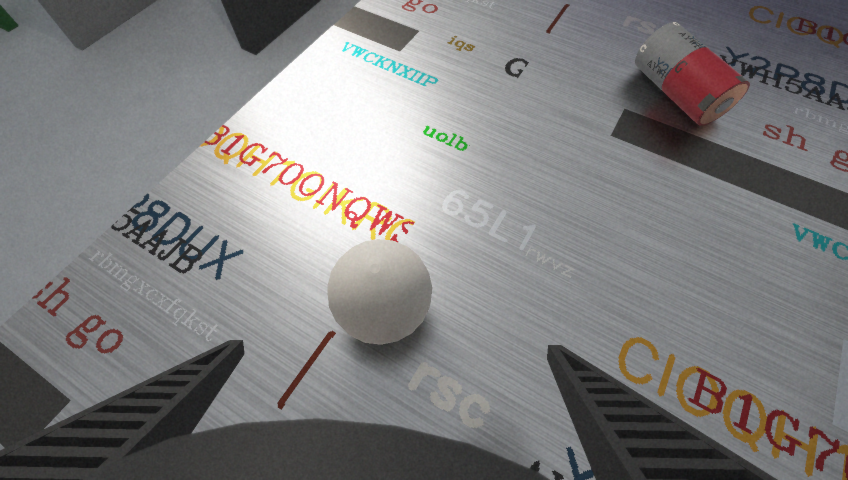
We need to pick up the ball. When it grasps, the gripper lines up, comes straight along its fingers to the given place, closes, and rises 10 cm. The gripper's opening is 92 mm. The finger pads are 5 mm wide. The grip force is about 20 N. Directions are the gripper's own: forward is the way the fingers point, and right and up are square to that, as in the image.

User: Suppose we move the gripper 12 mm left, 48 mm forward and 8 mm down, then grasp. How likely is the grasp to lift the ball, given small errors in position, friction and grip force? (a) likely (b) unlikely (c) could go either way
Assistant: b

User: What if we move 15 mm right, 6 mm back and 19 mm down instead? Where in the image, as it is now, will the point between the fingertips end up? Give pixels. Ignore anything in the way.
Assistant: (443, 416)

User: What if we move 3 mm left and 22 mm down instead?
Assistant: (386, 410)

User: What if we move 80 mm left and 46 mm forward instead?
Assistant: (207, 288)

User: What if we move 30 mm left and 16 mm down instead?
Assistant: (298, 394)

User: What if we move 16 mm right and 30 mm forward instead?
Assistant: (444, 308)
